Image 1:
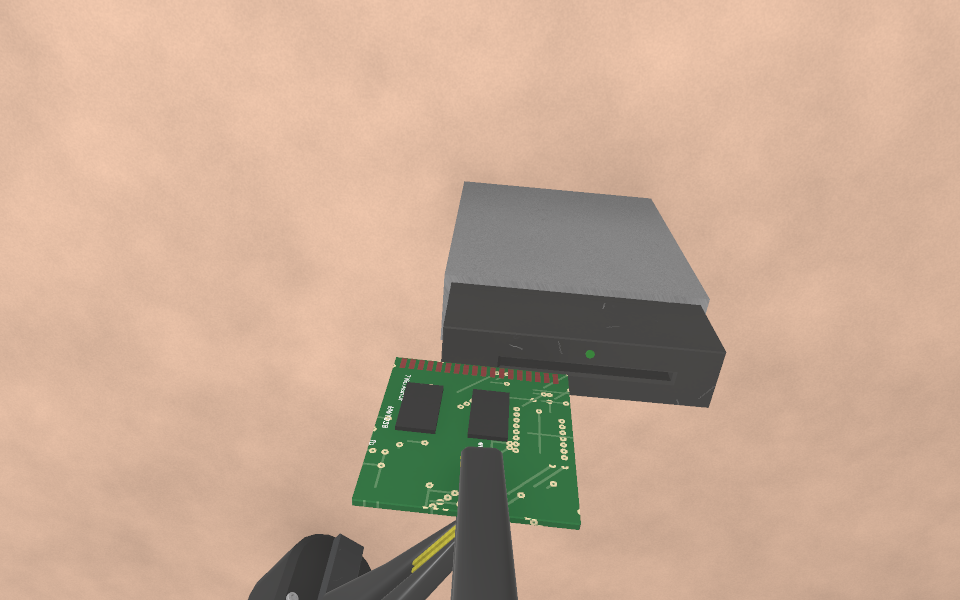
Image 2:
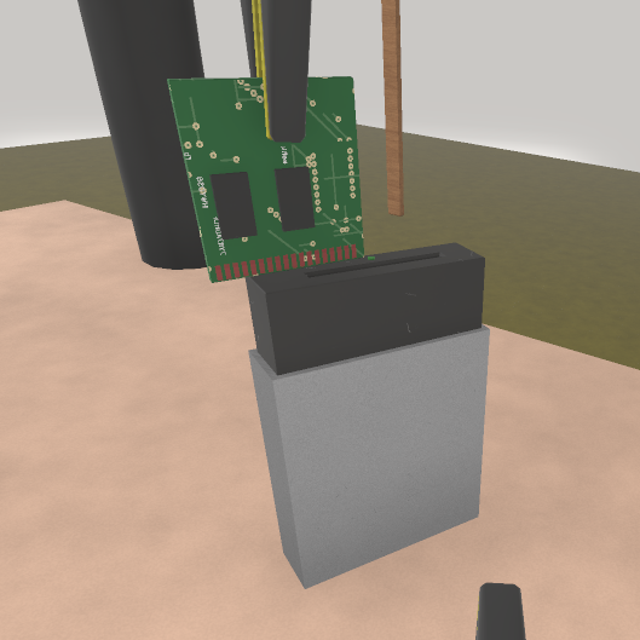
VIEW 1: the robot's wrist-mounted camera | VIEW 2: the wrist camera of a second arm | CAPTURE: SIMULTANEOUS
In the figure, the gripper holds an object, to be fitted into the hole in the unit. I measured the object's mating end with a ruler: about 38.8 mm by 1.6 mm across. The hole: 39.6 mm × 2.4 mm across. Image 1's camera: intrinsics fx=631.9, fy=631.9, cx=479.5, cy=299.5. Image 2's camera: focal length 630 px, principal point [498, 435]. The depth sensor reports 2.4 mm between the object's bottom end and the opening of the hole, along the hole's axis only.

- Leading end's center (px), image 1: [481, 368]
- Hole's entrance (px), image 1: [586, 370]
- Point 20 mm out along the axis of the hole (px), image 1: [597, 427]
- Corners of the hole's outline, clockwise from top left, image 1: [501, 358], [673, 374], [671, 382], [500, 367]
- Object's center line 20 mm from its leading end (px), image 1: [475, 427]
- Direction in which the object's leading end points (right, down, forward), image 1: [0.07, -0.50, 0.86]
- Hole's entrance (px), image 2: [378, 264]
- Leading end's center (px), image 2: [291, 268]
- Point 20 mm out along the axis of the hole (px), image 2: [375, 187]
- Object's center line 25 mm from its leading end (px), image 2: [277, 162]
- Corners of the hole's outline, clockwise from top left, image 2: [306, 273], [439, 253], [443, 255], [310, 276]
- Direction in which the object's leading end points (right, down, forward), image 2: [-0.06, 0.81, 0.59]
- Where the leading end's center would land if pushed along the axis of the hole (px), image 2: [292, 277]
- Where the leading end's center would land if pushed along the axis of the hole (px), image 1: [481, 362]
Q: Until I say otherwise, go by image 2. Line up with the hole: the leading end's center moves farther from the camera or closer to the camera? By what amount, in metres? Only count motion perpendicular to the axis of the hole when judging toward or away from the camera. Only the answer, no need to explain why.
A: Farther, 0.0094 m
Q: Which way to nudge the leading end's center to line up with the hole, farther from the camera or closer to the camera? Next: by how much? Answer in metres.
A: Farther, 0.0094 m
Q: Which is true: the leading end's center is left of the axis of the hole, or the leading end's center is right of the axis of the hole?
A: Left
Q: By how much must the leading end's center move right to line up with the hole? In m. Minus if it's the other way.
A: 0.0222
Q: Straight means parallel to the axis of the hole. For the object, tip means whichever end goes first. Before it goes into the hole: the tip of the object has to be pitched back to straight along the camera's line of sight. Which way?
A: Toward the lens
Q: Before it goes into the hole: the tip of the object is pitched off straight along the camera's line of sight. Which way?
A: Away from the lens
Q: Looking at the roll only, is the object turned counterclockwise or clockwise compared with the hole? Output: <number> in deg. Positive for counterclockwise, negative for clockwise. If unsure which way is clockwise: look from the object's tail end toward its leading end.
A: 0
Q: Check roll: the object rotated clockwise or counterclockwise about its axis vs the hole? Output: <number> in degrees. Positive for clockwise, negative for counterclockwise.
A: 0
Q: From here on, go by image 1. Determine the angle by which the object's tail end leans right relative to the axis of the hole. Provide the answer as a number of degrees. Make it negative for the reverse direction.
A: -1
